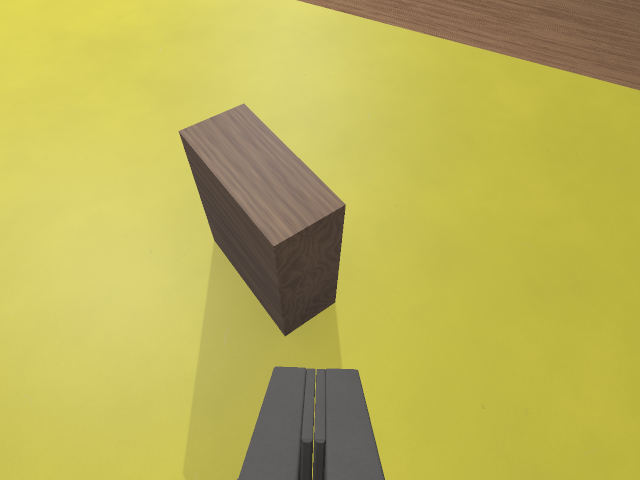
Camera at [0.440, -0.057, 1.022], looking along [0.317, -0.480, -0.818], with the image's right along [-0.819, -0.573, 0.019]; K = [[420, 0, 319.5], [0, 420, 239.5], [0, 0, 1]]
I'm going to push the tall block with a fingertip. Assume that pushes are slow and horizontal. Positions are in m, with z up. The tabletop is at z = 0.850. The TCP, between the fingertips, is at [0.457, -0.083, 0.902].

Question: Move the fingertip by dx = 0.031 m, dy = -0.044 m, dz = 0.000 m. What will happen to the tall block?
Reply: It slides, and turns counterclockwise by about 10° (seen from above).

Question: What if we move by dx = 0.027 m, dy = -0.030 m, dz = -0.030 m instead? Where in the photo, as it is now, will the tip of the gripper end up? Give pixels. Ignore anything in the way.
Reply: [303, 310]

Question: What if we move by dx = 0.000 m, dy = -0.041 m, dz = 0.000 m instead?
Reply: [388, 289]
